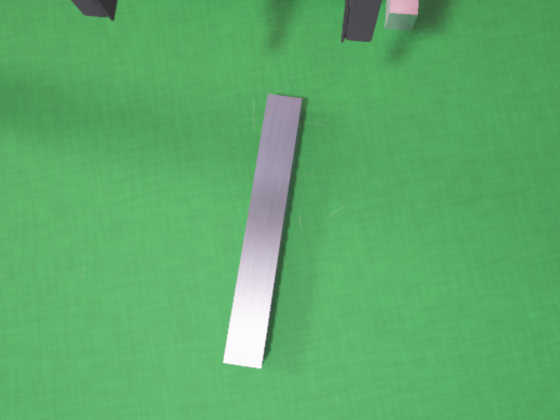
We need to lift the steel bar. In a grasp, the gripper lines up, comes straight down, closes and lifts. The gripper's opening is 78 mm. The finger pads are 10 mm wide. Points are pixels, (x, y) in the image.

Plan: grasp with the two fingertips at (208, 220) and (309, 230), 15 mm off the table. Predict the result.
It's held firmly, and lifts cleanly.
